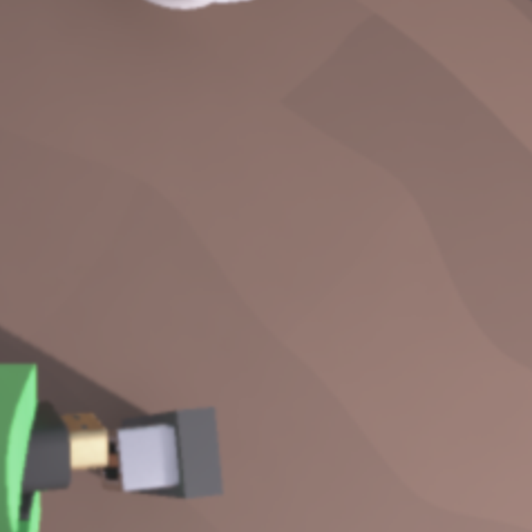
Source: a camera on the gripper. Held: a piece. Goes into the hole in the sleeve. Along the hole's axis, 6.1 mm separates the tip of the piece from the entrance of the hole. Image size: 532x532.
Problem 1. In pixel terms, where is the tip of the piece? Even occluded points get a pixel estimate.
(99, 439)

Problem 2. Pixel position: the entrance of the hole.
(109, 460)

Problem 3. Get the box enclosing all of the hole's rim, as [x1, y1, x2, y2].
[101, 440, 119, 480]

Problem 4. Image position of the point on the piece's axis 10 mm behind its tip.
(44, 444)

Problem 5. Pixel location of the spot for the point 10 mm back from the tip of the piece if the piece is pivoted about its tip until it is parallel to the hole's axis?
(44, 444)

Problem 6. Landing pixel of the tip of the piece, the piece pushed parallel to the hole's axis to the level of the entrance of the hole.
(131, 435)

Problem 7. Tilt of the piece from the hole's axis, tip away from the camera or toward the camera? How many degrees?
0°

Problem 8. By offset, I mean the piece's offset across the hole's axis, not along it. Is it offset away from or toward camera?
Toward

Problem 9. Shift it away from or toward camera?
Away

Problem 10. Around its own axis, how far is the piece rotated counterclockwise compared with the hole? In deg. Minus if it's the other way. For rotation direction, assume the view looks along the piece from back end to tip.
-22

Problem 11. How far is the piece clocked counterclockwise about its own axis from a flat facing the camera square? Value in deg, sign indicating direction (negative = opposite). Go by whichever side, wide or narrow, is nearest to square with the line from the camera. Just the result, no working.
-22

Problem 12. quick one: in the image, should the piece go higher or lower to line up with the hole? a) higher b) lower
b

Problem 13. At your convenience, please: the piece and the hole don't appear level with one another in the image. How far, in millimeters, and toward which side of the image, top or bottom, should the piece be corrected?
Toward the bottom, 4.3 mm
